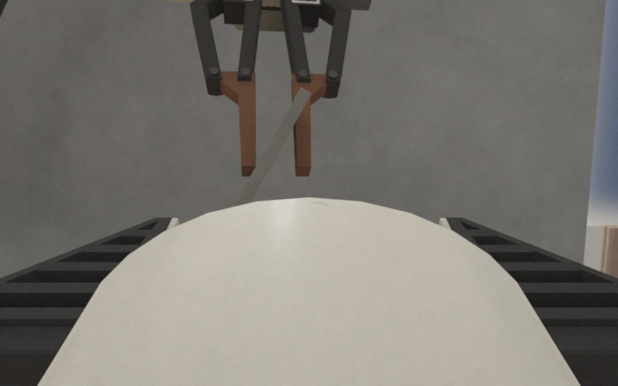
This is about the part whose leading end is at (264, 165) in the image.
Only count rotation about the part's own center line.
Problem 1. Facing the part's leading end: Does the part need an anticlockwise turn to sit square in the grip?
Yes

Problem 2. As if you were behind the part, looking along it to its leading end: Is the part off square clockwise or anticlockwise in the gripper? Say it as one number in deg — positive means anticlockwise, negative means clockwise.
+29

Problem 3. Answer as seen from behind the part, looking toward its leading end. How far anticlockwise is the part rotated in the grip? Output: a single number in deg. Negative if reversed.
+29
